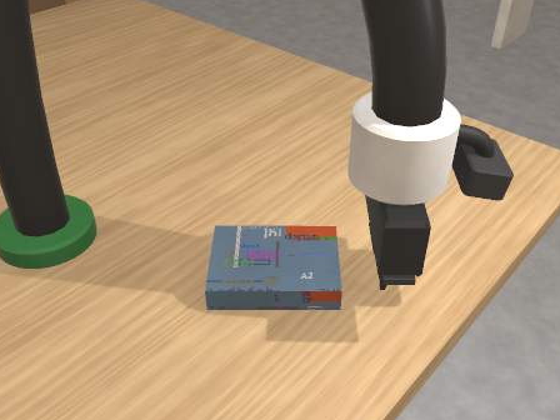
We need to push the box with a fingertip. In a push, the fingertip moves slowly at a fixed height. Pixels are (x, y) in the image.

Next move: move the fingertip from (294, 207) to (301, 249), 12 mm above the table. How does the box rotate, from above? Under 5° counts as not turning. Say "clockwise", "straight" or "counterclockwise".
clockwise
